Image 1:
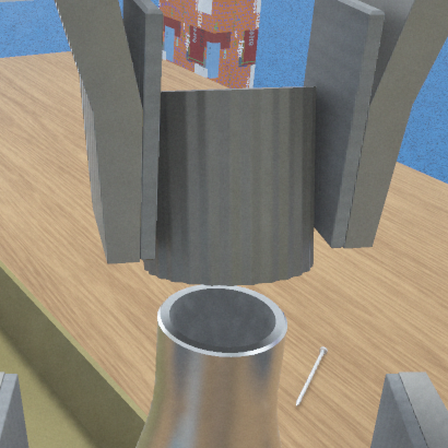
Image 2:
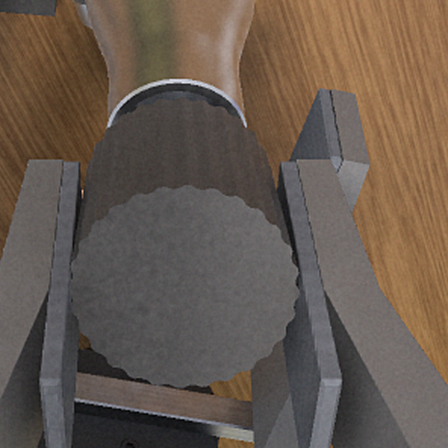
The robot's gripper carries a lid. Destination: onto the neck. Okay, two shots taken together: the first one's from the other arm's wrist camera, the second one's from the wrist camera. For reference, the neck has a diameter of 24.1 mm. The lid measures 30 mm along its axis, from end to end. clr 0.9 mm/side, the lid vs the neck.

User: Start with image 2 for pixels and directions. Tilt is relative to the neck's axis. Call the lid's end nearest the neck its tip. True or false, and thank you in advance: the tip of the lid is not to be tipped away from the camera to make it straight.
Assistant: True
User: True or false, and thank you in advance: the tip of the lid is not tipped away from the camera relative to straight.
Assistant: False
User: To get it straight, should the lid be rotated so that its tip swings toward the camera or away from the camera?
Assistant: Toward the camera
